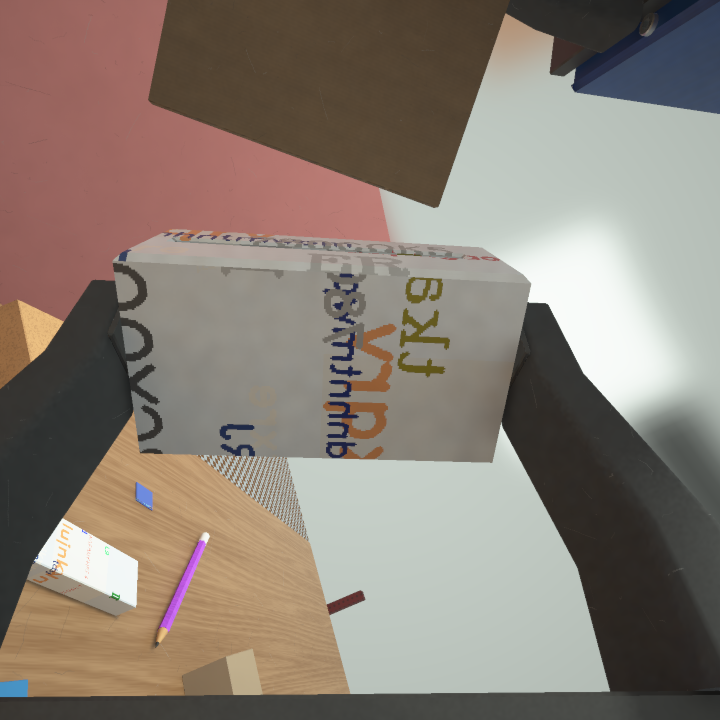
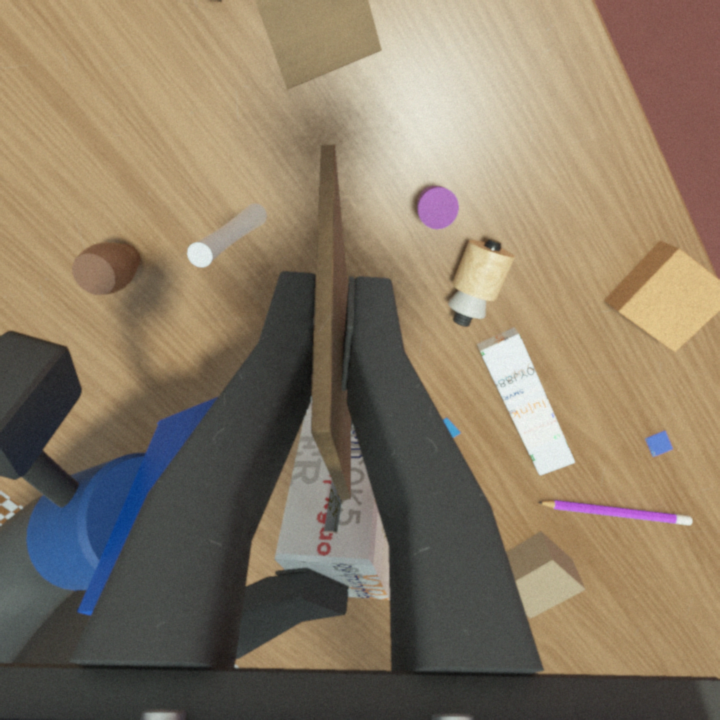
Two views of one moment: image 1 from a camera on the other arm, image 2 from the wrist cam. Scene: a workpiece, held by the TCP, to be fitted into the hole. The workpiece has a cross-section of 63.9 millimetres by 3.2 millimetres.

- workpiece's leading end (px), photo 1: (303, 159)
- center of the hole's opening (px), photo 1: (322, 247)
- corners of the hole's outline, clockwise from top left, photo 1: (169, 240), (176, 237), (461, 254), (466, 258)
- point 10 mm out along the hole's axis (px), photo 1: (323, 201)
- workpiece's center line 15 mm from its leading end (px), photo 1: (323, 86)
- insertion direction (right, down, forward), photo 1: [-0.07, 0.91, 0.40]
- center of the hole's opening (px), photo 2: (343, 441)
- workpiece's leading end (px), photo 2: (346, 403)
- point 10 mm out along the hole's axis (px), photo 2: (337, 427)
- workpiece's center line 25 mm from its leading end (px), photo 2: (341, 375)
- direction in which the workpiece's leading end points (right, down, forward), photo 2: [0.03, 0.41, 0.91]
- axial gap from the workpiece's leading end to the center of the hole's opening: 18.0 mm
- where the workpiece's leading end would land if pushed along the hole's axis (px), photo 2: (355, 430)
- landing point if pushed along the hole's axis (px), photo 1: (302, 243)
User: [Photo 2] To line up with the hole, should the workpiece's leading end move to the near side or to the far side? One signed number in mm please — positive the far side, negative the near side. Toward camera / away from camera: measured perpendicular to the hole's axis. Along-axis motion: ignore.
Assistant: -2.7
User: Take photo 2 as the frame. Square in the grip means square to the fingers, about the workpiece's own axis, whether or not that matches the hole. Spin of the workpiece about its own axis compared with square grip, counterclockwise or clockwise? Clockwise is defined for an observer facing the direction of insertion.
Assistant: counterclockwise
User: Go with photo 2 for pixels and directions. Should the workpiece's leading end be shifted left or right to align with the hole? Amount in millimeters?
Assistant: 5.6 mm left
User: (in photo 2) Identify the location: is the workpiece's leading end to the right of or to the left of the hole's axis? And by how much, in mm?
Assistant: 5.6 mm right
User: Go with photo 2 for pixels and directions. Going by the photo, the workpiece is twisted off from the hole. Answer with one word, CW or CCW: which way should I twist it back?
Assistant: CW
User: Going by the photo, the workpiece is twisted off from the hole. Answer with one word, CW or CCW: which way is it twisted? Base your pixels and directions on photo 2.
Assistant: CCW
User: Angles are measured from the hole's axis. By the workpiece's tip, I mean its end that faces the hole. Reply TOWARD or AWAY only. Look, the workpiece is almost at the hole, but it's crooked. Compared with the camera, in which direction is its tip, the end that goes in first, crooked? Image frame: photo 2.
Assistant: AWAY
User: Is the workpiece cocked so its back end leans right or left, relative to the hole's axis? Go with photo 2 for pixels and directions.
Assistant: right
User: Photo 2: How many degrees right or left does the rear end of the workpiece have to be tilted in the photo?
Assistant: 2.5° left.
